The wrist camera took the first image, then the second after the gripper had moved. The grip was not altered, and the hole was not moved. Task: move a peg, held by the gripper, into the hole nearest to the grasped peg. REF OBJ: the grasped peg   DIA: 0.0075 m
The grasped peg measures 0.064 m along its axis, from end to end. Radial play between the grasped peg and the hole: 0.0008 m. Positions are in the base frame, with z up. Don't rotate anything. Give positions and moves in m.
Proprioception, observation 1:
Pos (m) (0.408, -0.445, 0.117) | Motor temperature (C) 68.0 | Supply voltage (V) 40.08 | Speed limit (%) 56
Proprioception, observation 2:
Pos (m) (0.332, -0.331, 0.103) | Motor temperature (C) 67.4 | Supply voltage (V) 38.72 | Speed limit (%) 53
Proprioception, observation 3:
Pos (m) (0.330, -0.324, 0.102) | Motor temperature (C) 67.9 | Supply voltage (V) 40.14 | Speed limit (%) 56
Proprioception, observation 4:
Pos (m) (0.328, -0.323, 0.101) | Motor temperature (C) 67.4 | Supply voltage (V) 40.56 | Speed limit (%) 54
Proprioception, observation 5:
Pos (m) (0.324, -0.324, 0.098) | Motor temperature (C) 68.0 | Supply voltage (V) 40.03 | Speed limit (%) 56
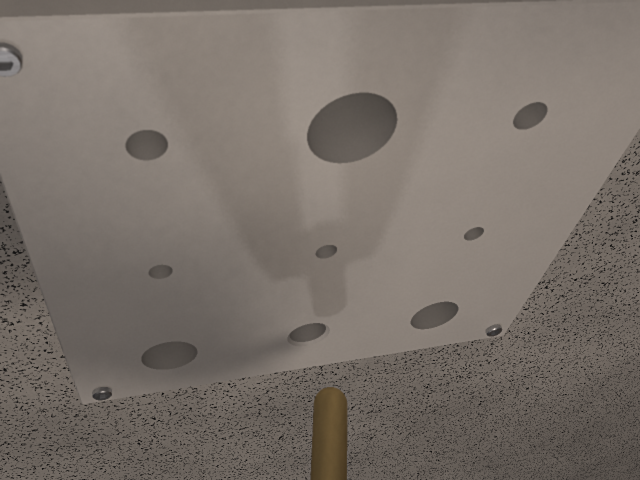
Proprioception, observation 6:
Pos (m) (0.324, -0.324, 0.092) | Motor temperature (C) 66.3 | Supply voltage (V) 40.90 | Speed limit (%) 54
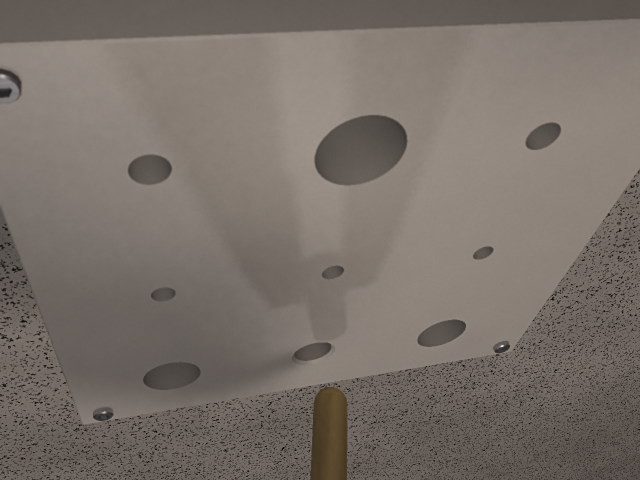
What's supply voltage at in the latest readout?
40.90 V

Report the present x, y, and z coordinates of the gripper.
(0.324, -0.324, 0.092)

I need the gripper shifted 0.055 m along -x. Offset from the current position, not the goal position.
(-0.055, 0.000, 0.000)
